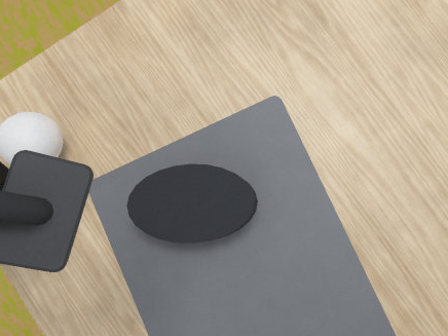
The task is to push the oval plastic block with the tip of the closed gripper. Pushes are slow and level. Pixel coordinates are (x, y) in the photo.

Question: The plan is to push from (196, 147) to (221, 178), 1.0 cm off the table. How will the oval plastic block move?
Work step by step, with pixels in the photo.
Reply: In the photo, it goes mostly down.
The center of mass is at (194, 203).
The push's line passes right of the center of mass.
Pushing down, right of the center of mass, turns it clockwise.
Answer: It slides, and turns clockwise by about 20° (seen from above).
